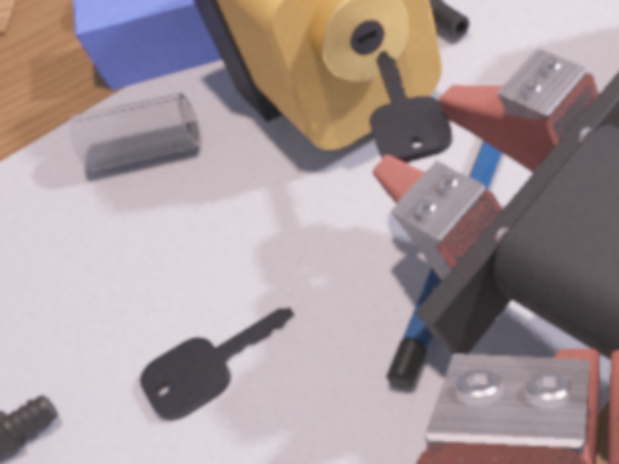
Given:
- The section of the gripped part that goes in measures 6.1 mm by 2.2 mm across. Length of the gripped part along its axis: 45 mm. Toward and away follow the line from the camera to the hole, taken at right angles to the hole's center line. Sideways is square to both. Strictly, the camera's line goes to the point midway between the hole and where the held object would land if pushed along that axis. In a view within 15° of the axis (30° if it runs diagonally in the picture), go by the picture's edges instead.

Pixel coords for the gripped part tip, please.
(383, 53)

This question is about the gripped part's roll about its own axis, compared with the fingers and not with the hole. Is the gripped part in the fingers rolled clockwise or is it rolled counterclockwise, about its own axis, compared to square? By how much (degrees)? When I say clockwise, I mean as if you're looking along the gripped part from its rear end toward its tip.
Hard to tell from this view: probably between 18° clockwise and 10° counterclockwise. A closer look or another angle would help.

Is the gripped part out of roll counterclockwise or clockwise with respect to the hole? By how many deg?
Unclear from this view: probably between 21° clockwise and 7° counterclockwise. I'd look again from closer, or from another side.

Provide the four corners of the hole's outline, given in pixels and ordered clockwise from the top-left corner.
(356, 38), (376, 28), (378, 36), (359, 46)

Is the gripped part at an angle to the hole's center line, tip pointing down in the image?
No

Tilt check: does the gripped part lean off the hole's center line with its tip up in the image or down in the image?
Up

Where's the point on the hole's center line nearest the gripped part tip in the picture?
(373, 43)

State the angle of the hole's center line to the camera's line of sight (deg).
42

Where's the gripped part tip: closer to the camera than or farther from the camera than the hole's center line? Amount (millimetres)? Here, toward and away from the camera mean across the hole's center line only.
5.6 mm farther

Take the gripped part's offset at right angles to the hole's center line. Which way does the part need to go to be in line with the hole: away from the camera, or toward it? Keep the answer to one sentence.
It needs to go toward the camera.

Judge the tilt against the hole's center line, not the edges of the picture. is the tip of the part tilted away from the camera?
yes

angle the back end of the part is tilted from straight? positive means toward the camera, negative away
+6°

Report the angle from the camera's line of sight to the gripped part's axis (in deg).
41

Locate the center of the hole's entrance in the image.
(367, 37)

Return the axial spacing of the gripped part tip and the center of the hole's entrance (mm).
3.6

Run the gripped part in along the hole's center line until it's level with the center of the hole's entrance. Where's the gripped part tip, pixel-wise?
(377, 48)

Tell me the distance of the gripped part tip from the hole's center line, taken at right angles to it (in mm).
5.6

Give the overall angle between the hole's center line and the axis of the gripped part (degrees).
21
